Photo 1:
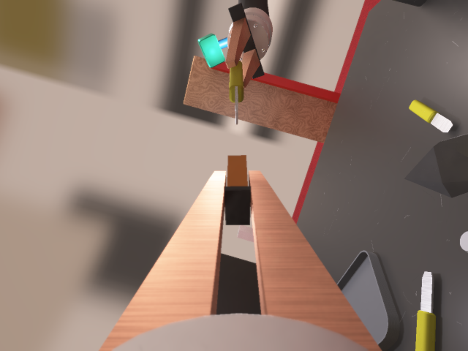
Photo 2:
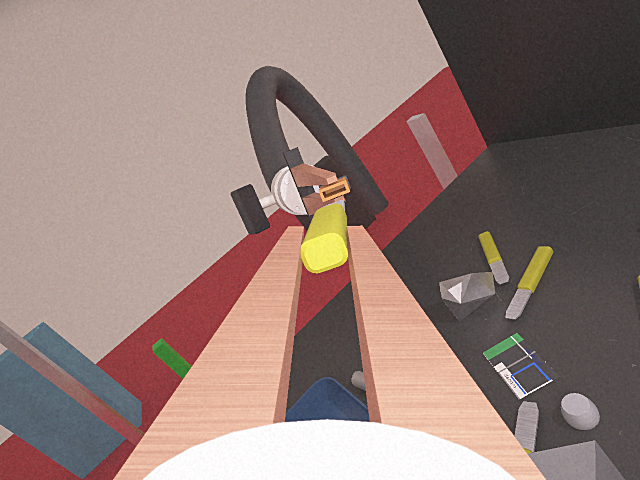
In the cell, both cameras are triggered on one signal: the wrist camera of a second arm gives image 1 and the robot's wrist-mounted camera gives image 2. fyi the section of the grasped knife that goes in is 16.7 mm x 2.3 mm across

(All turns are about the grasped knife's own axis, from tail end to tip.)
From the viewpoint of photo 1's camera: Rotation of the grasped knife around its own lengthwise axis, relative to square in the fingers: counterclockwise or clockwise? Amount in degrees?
Clockwise, 21 degrees
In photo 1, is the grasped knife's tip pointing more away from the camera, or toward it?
Toward
